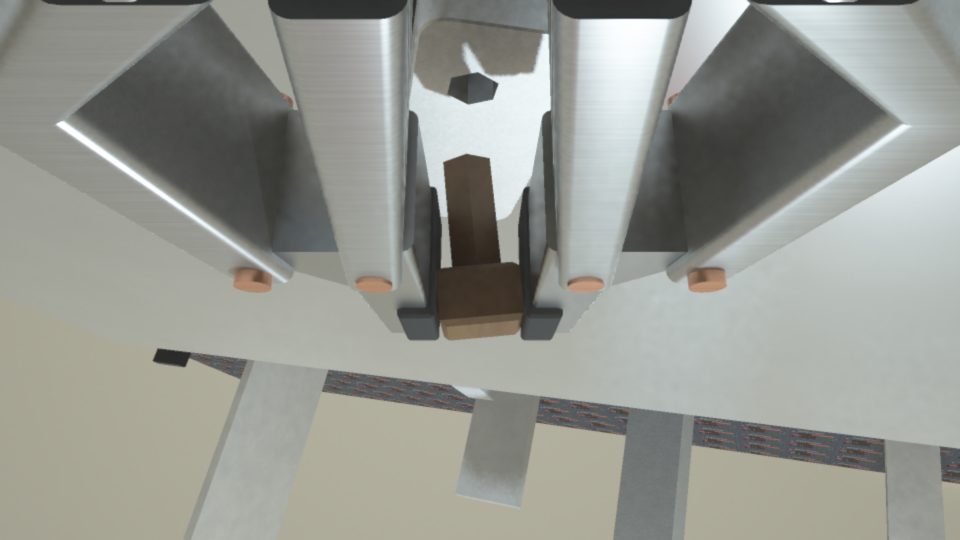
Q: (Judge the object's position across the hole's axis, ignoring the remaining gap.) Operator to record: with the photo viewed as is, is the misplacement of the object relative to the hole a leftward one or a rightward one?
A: Leftward

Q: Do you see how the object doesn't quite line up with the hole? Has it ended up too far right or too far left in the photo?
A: It's ended up too far left.

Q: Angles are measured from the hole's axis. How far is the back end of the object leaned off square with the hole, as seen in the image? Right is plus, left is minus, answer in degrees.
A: 5°

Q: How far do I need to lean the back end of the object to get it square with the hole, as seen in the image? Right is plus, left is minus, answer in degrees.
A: -5°

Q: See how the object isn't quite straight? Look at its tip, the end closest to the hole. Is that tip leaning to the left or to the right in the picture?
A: Left

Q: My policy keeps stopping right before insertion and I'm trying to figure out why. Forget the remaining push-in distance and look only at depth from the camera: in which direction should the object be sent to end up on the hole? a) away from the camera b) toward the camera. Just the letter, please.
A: b

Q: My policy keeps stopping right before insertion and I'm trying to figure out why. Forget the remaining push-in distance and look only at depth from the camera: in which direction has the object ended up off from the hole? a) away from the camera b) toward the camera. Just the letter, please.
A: a

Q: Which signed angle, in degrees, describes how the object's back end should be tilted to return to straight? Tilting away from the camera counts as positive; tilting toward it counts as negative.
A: -3°

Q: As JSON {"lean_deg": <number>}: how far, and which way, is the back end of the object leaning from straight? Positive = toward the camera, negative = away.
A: {"lean_deg": -3}

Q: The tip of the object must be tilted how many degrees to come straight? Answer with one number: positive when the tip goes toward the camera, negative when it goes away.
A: -3°

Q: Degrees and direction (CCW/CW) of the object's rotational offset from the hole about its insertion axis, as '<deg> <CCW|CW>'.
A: 11 CCW
